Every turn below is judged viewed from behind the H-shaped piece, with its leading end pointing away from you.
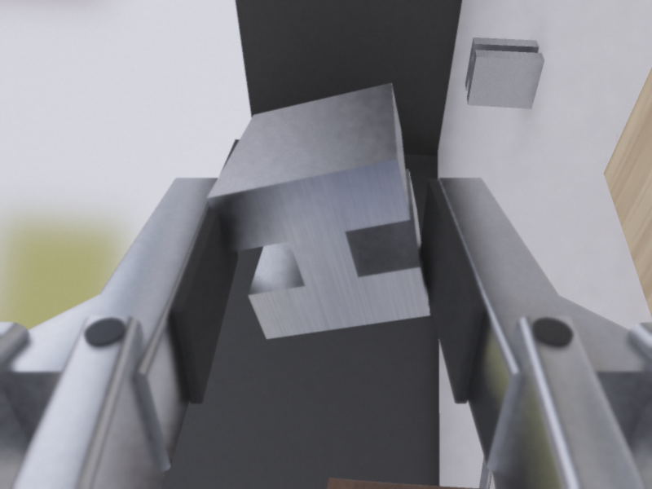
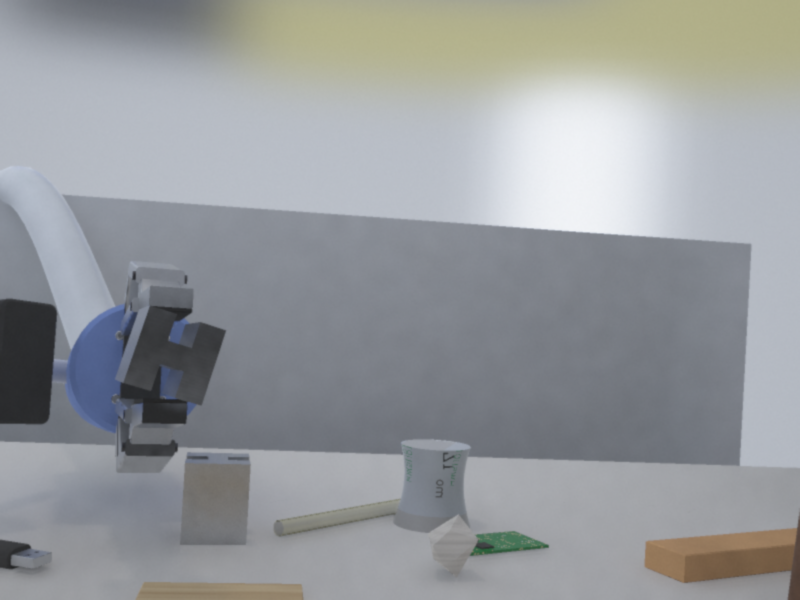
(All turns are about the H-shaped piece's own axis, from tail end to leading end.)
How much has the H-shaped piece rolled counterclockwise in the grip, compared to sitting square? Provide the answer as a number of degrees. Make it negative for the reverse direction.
+15
